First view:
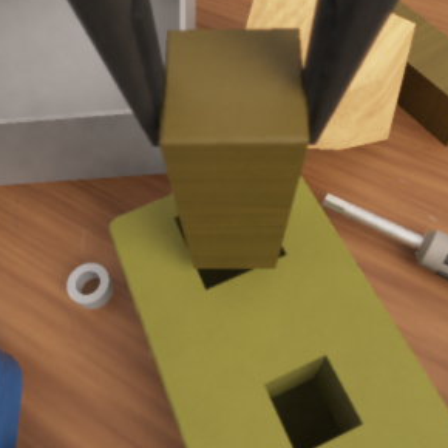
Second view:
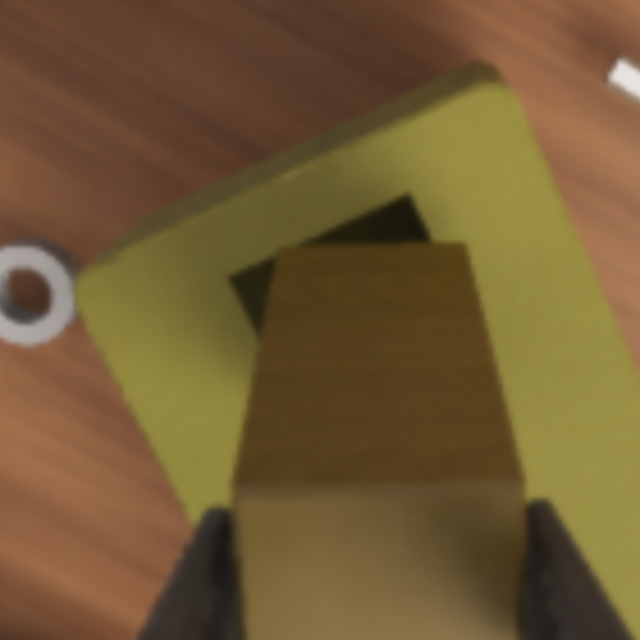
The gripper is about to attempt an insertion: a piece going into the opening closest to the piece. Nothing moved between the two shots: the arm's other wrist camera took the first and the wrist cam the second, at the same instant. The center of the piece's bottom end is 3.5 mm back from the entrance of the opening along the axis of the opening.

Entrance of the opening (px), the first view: [228, 235]
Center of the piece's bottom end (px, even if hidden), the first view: [234, 231]
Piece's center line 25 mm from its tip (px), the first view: [234, 201]
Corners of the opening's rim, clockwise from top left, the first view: [173, 217], [249, 186], [287, 254], [205, 290]
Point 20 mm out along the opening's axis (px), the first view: [225, 208]
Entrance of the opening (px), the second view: [361, 325]
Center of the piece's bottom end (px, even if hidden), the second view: [374, 331]
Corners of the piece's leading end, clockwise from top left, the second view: [283, 249], [460, 245], [460, 409], [291, 413]
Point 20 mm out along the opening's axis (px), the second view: [354, 360]
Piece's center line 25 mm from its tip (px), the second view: [375, 394]
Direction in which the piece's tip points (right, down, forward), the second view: [0.00, -0.36, 0.93]
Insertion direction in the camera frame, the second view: [0.04, -0.27, 0.96]
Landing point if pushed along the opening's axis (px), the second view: [375, 325]
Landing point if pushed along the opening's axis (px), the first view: [234, 235]

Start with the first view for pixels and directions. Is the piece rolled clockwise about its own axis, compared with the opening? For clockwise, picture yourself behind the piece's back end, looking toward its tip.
Yes

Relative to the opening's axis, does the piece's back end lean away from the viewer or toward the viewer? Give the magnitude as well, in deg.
5° toward

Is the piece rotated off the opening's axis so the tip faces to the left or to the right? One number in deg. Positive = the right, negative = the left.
-2
